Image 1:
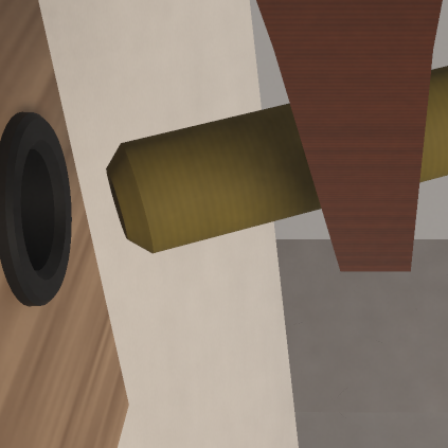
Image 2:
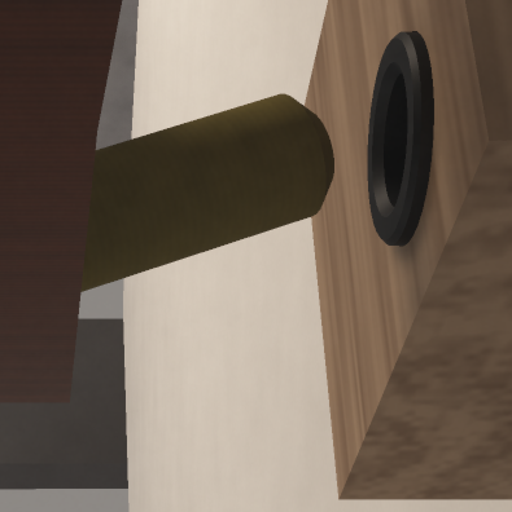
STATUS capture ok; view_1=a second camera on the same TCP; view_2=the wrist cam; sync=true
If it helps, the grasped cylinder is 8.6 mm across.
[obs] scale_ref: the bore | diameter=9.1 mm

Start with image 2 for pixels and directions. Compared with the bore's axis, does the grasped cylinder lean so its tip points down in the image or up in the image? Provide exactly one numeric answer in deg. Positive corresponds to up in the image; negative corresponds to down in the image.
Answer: +16

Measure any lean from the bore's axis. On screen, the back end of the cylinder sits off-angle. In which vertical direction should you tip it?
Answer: Up

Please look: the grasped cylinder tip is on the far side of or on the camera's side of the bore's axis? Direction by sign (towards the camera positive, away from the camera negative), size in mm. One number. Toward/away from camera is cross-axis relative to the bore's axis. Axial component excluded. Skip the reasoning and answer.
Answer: +0.6

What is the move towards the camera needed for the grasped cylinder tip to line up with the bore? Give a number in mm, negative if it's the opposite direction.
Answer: -0.6

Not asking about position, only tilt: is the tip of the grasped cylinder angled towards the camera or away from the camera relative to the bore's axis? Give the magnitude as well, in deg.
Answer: Away, 17 deg

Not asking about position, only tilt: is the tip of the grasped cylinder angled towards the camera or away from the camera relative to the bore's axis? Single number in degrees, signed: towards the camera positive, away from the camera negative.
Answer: -17

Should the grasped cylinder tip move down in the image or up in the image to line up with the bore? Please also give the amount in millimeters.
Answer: Up, 0.6 mm

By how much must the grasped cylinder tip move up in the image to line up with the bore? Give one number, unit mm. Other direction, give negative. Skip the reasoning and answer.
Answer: +0.6

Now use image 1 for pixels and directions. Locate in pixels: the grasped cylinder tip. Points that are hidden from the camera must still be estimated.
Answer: (116, 204)

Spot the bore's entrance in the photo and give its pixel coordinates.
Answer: (44, 210)

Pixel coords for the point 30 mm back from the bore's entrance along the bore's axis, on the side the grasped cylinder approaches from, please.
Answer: (442, 211)

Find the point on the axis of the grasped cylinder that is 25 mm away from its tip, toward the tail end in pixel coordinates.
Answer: (419, 128)

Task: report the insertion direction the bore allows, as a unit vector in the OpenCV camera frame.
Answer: [-1.00, 0.00, 0.00]

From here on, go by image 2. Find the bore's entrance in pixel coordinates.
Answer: (388, 140)

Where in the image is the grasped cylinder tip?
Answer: (314, 150)

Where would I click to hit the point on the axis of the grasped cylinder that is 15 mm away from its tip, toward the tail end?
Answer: (116, 212)

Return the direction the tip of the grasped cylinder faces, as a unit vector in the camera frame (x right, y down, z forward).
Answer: [0.92, -0.33, 0.20]

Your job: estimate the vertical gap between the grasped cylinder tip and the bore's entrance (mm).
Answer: 5.3 mm

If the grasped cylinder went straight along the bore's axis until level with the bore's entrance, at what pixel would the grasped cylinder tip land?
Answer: (390, 149)

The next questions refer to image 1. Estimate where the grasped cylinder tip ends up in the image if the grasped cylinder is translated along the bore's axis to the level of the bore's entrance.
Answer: (47, 203)

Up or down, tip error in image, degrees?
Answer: Down 14°
